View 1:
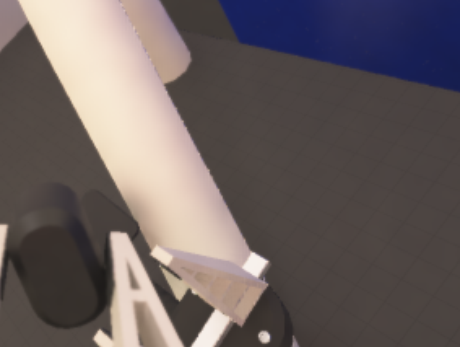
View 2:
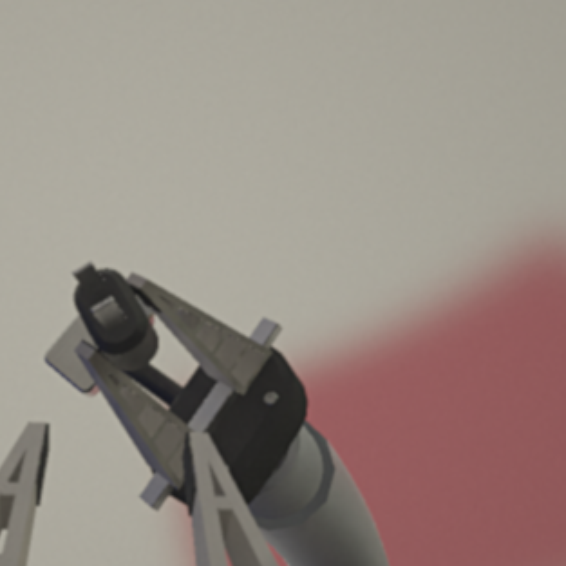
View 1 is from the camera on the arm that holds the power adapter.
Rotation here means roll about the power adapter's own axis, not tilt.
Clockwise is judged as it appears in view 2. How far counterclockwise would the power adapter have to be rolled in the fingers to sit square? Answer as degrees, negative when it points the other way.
25
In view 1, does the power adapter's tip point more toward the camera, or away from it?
away
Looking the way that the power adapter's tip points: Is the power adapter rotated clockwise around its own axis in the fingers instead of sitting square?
no
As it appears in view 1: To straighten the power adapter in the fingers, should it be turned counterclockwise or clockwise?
clockwise
